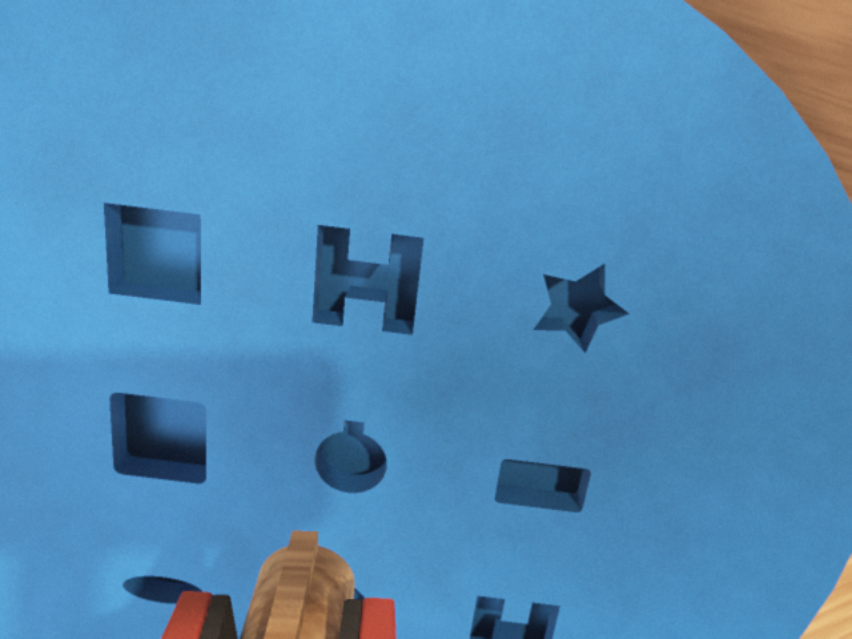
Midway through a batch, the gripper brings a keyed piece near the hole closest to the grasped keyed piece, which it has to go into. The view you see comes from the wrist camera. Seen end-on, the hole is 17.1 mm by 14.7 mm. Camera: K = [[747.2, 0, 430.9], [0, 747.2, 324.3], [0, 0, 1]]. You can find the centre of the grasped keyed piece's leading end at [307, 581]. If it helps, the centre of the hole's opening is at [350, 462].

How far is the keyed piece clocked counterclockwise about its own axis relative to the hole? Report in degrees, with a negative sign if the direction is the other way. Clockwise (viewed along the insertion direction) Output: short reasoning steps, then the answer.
Across its tip, its midline runs from [259, 579] to [354, 582]
Matched to the hole, that would run from [259, 576] to [354, 585]
So it's rolled about 4° counterclockwise
=> 4
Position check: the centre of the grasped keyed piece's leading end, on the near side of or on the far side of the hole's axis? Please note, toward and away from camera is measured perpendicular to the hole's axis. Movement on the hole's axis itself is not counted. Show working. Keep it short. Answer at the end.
Tip at [307, 581], hole at [350, 462]
Gap along the axis ≈ 39.5 mm
Pushed straight in, it lands at [345, 443]
Its miss has a component of 17.5 px to the near side
Scale that way ≈ 4.22 px/mm
Offset = 17.5 / 4.22 = 4.1 mm
=> Near side
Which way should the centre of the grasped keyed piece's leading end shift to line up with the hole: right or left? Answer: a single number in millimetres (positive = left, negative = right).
-2.0
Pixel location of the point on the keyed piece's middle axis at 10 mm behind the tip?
[296, 631]
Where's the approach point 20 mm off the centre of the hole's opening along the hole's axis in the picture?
[334, 524]
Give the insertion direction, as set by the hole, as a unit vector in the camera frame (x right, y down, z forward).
[0.04, -0.38, 0.92]
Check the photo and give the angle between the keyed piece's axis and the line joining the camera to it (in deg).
43
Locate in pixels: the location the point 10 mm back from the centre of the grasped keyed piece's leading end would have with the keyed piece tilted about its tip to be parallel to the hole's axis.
[293, 631]
